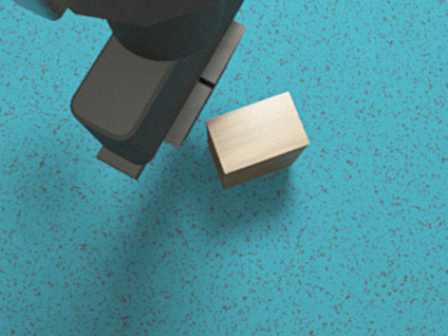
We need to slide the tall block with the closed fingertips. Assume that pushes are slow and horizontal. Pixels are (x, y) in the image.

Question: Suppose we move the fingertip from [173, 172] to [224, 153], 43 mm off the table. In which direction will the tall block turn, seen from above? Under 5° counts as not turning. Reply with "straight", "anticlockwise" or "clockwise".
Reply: straight
